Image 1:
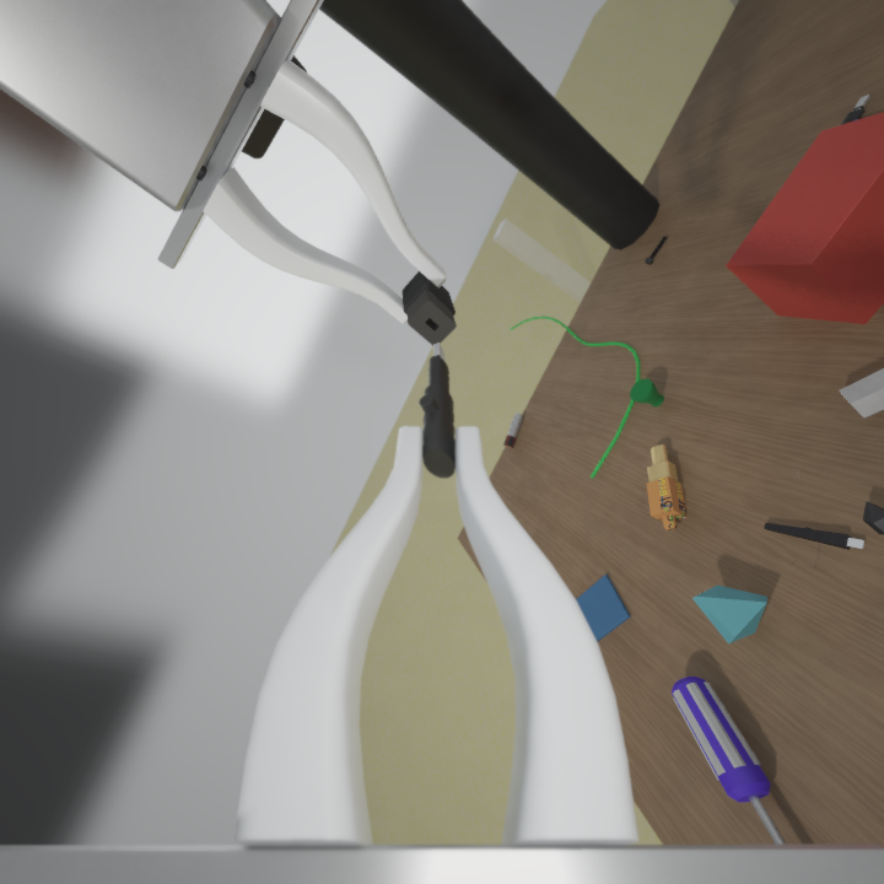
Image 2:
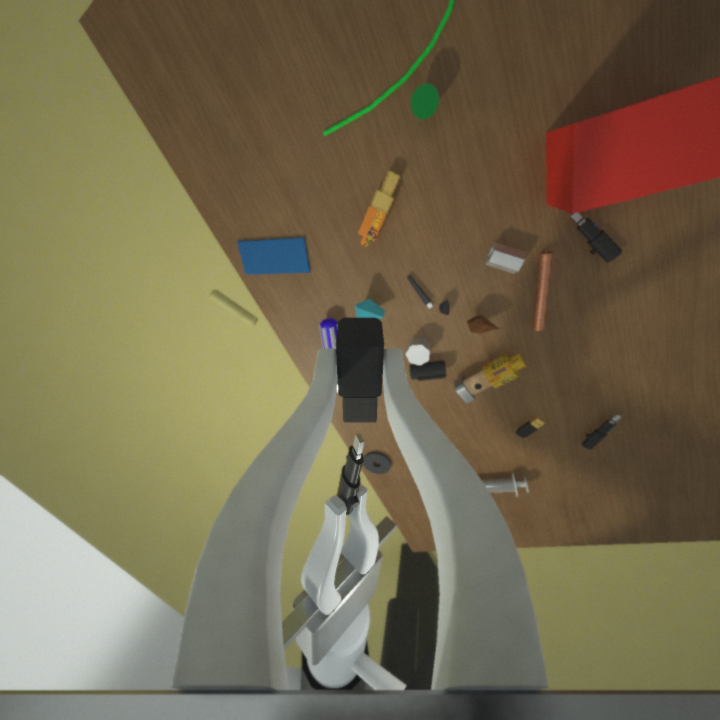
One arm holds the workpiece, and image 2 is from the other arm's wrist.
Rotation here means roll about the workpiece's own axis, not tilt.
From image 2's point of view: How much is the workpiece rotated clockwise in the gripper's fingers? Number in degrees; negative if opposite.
22

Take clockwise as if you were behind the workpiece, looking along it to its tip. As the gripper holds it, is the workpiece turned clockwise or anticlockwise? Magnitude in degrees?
22° anticlockwise

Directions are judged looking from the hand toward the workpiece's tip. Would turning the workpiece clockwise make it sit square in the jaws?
yes

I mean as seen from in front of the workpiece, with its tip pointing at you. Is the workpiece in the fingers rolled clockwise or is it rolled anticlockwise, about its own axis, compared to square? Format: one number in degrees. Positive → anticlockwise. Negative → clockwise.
-22
